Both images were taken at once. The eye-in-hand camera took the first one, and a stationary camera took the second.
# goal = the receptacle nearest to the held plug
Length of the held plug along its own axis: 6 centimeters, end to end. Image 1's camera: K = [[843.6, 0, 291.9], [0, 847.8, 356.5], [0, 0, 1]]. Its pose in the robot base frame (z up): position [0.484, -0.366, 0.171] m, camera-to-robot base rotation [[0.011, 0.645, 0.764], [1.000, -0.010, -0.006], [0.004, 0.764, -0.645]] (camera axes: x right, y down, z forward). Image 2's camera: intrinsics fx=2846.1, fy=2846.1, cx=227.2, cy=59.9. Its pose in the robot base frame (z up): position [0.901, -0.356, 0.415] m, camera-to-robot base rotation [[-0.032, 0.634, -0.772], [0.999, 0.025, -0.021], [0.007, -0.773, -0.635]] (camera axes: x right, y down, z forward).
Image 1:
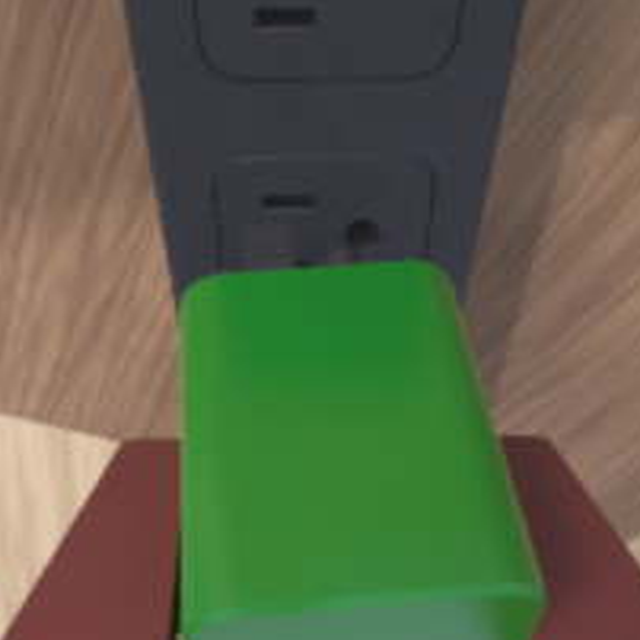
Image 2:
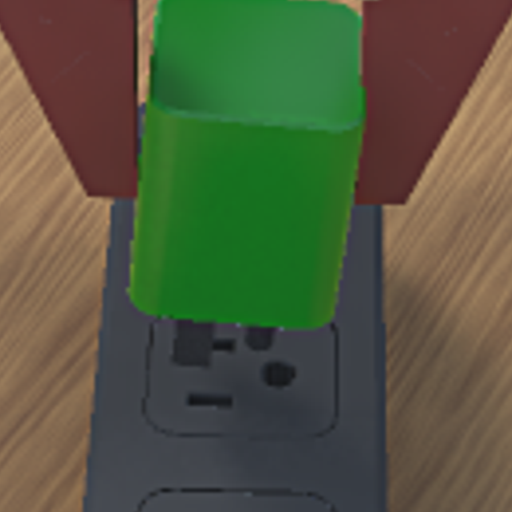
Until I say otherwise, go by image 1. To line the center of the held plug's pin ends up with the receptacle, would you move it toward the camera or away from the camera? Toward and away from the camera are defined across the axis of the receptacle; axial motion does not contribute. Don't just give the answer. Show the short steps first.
Image 1: leading end at (301, 260), receptacle at (323, 236)
Image 2: leading end at (223, 340), receptacle at (242, 372)
Let g be the gap along the axis, d the offset away from image 1's camera, and s the offset to the right in image 1
s ≈ -3.3 mm
In image 1 it looks 3.2 mm out along the axis: 0.67 g + 0.75 d + 0.01 s = 3.2
In image 2 it looks 5.2 mm out along the axis: 0.7 g - 0.72 d + 0.01 s = 5.2
Solving: g = 6.2 mm, d = -1.2 mm
=> Away
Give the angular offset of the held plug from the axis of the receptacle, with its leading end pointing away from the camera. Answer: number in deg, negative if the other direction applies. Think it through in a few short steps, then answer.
If it were straight, the held plug would be seen about 43° from end-on
It's seen about 42° from end-on
Its tail end leans 43 - 42 = 1° toward the camera, so its leading end points away from the camera
=> 1
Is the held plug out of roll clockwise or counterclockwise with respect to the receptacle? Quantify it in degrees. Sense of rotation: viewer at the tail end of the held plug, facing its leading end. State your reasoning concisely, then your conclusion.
Across its leading end, its midline runs from (245, 264) to (357, 256)
Matched to the receptacle, that would run from (245, 264) to (357, 256)
So it's rolled about 0°
=> 0 degrees
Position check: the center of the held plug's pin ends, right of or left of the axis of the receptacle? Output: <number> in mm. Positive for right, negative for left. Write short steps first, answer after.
Leading end at (301, 260), receptacle at (323, 236)
Gap along the axis ≈ 6.2 mm
Pushed straight in, it lands at (301, 231)
Its miss has a component of 21.9 px left
Scale that way ≈ 6.68 px/mm
Offset = 21.9 / 6.68 = 3.3 mm
=> -3.3
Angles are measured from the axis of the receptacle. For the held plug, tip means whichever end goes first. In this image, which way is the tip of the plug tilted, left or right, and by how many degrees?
Left, 5 degrees
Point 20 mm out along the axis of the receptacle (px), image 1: (327, 336)
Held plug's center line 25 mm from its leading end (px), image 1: (321, 394)
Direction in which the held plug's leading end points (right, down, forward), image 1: [-0.09, -0.75, 0.66]
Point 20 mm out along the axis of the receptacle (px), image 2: (243, 285)
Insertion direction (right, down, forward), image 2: [-0.01, 0.77, 0.63]
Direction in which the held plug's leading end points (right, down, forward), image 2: [-0.09, 0.78, 0.62]
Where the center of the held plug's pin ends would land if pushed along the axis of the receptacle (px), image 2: (222, 367)
